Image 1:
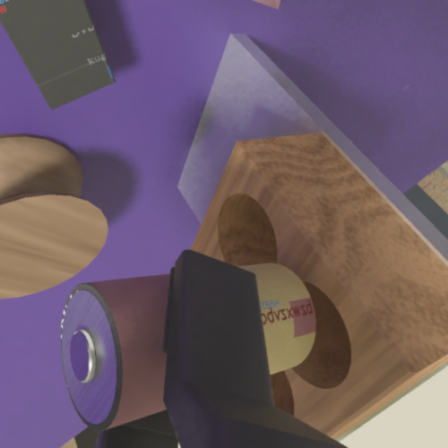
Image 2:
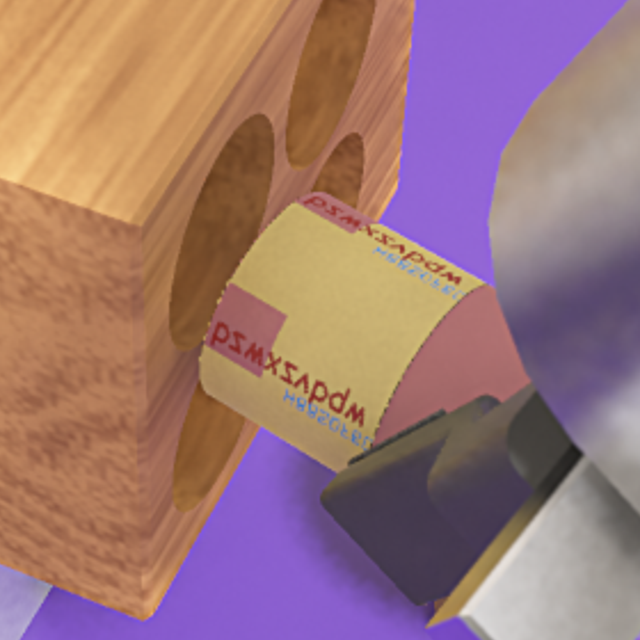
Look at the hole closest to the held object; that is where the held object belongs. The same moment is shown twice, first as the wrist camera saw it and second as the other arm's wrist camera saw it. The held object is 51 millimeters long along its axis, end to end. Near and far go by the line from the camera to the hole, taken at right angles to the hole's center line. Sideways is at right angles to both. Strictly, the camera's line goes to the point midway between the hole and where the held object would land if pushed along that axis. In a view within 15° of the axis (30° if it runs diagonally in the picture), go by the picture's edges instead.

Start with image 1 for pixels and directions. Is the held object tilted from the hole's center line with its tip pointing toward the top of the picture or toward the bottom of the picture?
Down

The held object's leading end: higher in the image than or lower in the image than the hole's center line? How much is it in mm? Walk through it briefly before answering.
Tip at x=275, y=314, hole at x=307, y=333
Gap along the axis ≈ 5.4 mm
Pushed straight in, it lands at x=291, y=308
Its miss has a component of 28.6 px toward the top of the picture
Scale that way ≈ 4.12 px/mm
Offset = 28.6 / 4.12 = 6.9 mm
So: 6.9 mm higher

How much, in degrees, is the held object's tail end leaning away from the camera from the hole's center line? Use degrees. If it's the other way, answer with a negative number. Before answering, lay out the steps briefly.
If it were straight, the held object would be seen about 54° from end-on
It's seen about 44° from end-on
Its tail end leans 54 - 44 = 10° nearer to the camera, so its tip points further from the camera
So: -10

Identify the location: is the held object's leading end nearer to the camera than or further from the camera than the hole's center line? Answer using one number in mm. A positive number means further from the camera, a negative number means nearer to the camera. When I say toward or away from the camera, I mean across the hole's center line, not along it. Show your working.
Image 1: tip at x=275, y=314, hole at x=307, y=333
Image 2: tip at x=266, y=293, hole at x=223, y=233
Let g be the gap along the axis, d the offset away from image 1's camera, and s the offset downward in image 1
s ≈ -7.0 mm
In image 1 it looks 5.3 mm out along the axis: 0.78 g + 0.63 d + 0.02 s = 5.3
In image 2 it looks 4.8 mm across the axis (down is positive): -0.54 d - 0.84 s = 4.8
Solving: g = 5.4 mm, d = 2.0 mm
So: +2.0
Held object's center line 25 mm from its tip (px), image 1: x=196, y=331
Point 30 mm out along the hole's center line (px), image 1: x=206, y=376
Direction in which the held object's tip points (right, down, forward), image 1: [0.77, 0.01, 0.64]
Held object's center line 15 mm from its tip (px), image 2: x=377, y=358
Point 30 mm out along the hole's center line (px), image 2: x=478, y=322
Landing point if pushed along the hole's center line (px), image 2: x=222, y=277

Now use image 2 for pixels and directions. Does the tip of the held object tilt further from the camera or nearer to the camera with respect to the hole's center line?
Further

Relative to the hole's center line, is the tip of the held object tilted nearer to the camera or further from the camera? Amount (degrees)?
5 deg further
